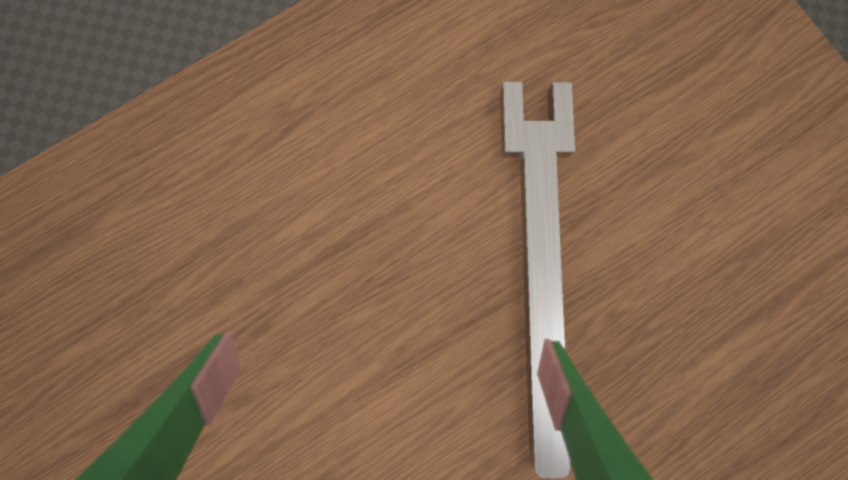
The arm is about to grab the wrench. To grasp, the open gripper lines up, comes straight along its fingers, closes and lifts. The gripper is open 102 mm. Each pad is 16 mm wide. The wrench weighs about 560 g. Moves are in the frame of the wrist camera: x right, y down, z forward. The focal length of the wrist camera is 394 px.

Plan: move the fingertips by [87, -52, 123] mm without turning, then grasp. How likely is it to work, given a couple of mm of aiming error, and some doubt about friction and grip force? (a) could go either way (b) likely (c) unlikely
b

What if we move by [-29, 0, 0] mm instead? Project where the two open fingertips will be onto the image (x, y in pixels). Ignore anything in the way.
[148, 350] and [452, 355]

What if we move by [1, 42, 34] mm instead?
[278, 426] and [518, 430]
